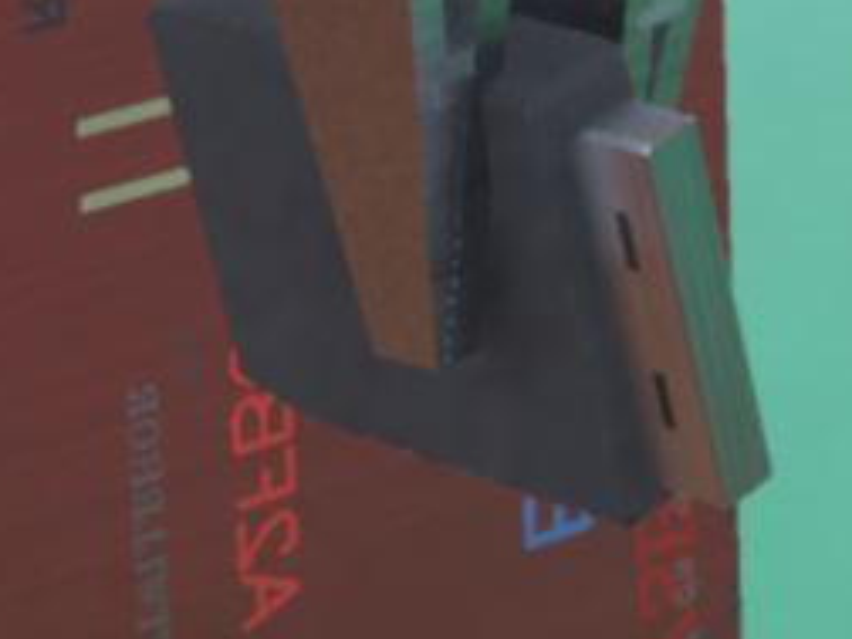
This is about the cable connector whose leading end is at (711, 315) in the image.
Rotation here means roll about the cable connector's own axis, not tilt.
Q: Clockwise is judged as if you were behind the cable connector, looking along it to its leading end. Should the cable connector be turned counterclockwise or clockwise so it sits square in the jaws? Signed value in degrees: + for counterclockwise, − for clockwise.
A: +15
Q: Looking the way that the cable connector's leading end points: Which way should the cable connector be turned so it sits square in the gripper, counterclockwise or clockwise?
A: Counterclockwise
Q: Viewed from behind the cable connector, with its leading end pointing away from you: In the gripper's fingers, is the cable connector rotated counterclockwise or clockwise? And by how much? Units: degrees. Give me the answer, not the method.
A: Clockwise, 15°
